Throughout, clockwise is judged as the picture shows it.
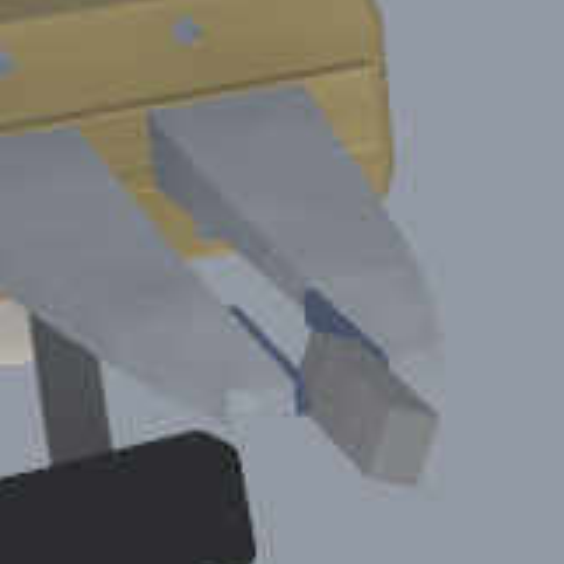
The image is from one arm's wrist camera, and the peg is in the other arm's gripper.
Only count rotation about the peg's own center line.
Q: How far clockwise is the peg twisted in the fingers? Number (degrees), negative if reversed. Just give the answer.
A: +25

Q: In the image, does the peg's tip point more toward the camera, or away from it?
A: Toward
